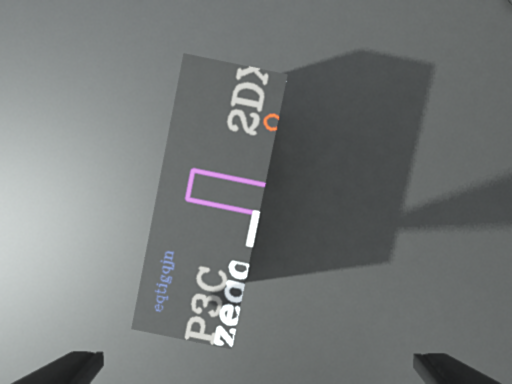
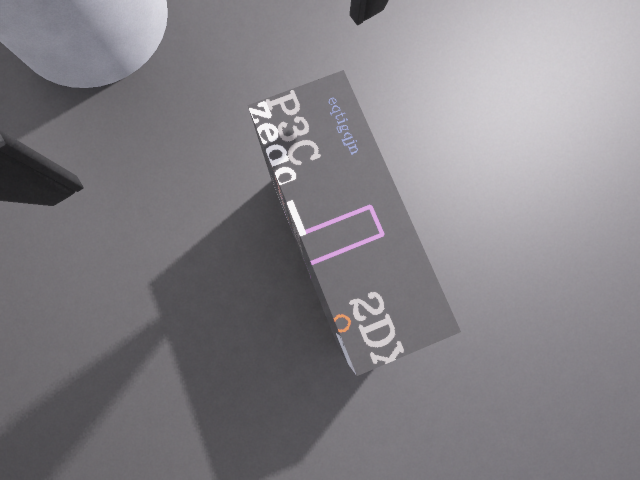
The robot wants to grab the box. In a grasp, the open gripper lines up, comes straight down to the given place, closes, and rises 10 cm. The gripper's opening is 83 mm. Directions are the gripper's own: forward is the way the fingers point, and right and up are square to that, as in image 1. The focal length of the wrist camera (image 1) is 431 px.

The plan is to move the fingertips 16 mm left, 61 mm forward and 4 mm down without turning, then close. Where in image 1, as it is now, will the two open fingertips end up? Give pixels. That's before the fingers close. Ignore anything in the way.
(119, 302) and (321, 303)

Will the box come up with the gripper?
Yes
